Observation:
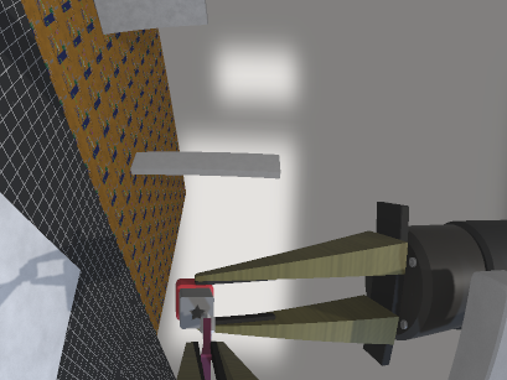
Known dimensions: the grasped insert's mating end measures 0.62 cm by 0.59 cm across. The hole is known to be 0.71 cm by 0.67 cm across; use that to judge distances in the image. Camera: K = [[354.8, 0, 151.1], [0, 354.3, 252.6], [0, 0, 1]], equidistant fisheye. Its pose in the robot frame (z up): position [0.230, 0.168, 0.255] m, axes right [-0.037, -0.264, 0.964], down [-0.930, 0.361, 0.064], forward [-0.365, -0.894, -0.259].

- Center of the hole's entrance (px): [197, 313]
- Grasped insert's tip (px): [207, 318]
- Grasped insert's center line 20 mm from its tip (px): [207, 339]
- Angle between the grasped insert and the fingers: 7°
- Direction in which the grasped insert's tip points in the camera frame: [0.16, -0.24, 0.96]
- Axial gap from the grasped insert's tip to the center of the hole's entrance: 2.1 mm
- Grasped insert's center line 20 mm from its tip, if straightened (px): [213, 337]
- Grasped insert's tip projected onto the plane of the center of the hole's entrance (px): [207, 316]
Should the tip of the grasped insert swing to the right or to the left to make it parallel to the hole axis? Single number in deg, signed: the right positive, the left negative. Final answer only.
-7
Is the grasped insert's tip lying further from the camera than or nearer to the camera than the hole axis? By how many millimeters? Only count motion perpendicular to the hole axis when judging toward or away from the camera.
Further, 2.7 mm
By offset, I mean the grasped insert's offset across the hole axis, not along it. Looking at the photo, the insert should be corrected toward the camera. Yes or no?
Yes
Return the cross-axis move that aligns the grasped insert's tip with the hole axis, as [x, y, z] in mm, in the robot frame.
[1.7, 0.8, -4.5]
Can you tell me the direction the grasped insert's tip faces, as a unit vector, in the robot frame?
[-0.13, -0.99, -0.11]
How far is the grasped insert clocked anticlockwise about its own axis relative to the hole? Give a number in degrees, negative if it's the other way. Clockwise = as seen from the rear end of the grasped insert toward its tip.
+3
